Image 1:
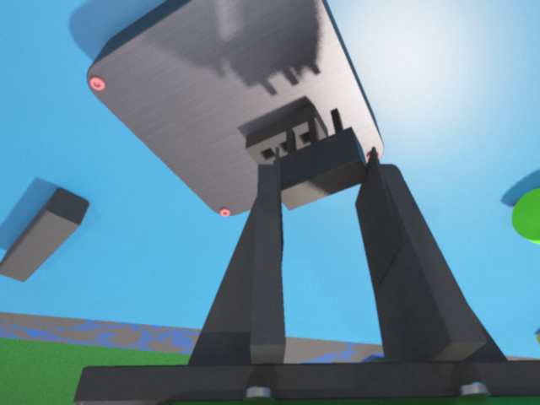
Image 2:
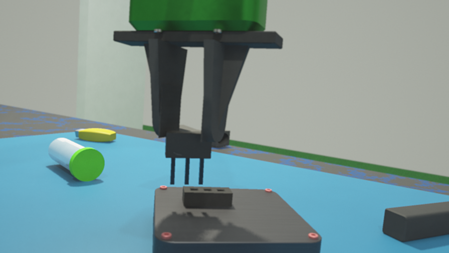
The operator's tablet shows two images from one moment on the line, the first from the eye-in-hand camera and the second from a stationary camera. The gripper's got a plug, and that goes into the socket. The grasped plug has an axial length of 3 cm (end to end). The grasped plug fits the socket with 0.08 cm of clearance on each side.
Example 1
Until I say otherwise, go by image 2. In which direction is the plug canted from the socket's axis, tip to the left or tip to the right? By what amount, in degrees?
1° right
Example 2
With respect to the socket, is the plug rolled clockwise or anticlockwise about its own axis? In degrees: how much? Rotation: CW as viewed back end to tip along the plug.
1° anticlockwise
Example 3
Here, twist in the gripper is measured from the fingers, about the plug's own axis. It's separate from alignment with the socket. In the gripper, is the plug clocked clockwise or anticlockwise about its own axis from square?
anticlockwise
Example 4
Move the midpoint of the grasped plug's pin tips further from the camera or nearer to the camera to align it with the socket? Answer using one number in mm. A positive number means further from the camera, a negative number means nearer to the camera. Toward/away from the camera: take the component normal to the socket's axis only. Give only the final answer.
11
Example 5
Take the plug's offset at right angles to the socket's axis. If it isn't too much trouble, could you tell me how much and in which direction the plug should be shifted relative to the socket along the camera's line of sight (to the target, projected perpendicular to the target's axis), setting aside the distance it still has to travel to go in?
11 mm away from the camera
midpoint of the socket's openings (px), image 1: [287, 146]
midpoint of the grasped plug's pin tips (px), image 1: [312, 122]
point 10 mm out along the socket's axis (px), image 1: [287, 164]
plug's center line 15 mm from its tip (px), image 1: [316, 152]
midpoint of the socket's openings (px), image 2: [207, 189]
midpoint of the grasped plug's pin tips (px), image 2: [186, 184]
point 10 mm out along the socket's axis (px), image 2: [208, 173]
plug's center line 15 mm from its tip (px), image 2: [187, 157]
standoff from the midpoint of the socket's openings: 5 mm
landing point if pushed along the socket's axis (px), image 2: [185, 193]
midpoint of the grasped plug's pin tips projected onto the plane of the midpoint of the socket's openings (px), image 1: [311, 112]
